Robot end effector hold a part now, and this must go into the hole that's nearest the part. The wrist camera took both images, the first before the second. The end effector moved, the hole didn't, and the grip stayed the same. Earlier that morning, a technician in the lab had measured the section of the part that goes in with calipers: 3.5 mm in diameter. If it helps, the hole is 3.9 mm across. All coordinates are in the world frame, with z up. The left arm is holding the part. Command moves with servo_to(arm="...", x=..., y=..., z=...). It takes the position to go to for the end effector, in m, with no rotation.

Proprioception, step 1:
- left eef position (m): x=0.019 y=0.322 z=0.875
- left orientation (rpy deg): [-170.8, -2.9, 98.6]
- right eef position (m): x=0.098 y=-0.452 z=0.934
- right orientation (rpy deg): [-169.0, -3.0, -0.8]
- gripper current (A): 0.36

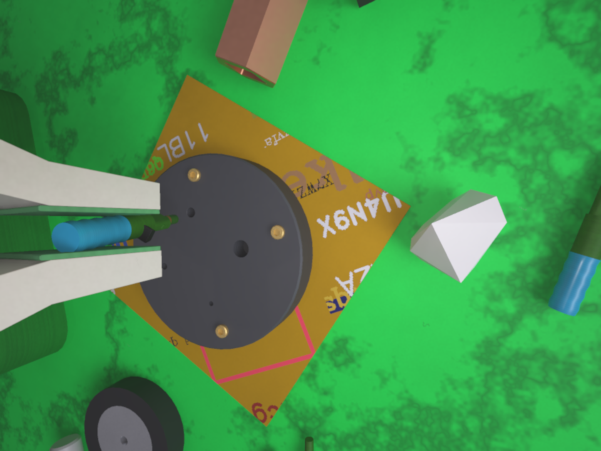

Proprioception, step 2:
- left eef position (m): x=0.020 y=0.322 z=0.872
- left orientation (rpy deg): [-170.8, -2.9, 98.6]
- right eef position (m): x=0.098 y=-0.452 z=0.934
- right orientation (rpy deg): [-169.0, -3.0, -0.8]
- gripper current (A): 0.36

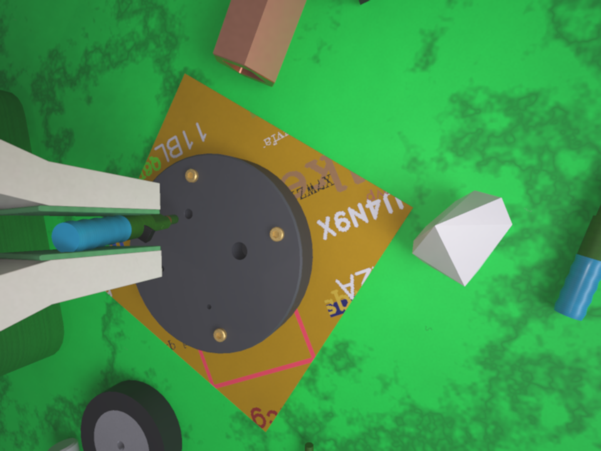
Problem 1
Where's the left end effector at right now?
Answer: x=0.020 y=0.322 z=0.872
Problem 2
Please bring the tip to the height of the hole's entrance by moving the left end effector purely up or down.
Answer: servo_to(arm="left", x=0.020, y=0.322, z=0.864)
